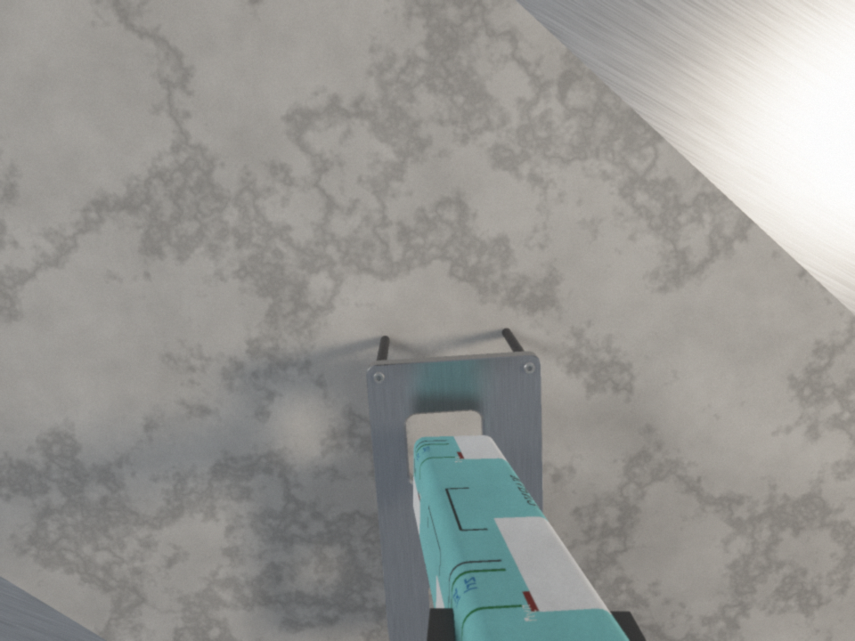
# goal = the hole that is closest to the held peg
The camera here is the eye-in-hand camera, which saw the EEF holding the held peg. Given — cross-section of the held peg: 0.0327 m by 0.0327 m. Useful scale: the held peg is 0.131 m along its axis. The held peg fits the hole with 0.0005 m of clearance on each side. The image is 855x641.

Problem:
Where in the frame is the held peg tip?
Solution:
x=453, y=475
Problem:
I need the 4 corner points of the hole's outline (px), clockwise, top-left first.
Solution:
x=405, y=416, x=481, y=411, x=484, y=481, x=410, y=486
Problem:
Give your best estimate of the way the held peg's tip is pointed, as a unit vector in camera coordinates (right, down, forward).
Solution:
[-0.11, -0.13, 0.99]
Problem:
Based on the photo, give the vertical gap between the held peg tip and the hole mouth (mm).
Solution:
25.4
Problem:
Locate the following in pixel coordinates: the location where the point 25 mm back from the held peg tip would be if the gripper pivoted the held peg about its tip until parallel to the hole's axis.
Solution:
x=458, y=508
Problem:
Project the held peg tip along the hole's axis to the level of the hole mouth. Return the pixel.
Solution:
x=449, y=448
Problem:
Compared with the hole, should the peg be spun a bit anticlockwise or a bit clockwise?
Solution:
anticlockwise
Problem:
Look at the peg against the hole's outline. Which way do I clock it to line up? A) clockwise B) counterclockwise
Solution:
B
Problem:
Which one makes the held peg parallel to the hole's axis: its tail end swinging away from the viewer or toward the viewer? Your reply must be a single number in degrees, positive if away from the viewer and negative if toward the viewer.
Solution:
4.9
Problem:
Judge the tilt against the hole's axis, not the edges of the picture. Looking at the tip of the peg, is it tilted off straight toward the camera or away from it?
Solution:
Away
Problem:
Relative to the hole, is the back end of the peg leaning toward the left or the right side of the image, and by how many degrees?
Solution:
Toward the right side, 5.7 degrees
